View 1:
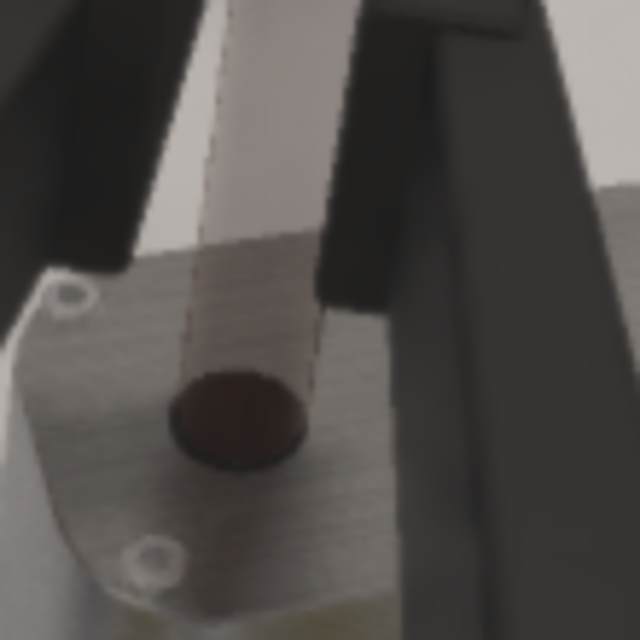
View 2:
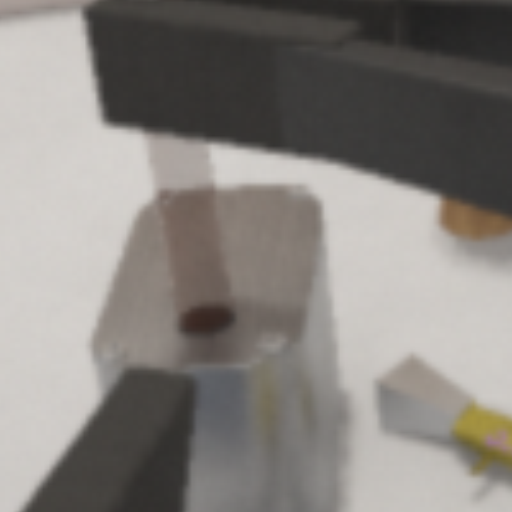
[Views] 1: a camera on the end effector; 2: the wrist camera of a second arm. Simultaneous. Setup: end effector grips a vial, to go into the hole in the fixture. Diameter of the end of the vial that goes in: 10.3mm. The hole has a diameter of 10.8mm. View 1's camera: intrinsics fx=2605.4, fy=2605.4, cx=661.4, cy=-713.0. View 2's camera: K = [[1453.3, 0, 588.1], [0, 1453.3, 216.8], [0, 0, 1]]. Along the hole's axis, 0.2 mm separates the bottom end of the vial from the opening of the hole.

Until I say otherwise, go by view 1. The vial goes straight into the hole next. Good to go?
Yes. It's lined up and straight, so slide it straight in.
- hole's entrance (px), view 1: [238, 419]
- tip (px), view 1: [241, 417]
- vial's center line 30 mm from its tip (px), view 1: [288, 87]
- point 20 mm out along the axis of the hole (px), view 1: [270, 204]
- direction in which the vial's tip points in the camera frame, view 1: [-0.16, 0.94, 0.30]
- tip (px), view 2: [206, 318]
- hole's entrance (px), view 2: [206, 319]
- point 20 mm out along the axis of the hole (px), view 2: [191, 225]
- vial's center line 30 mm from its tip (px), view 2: [182, 174]
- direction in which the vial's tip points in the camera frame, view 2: [0.01, 0.87, 0.49]
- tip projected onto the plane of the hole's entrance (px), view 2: [206, 319]
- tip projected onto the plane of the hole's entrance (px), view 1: [241, 418]
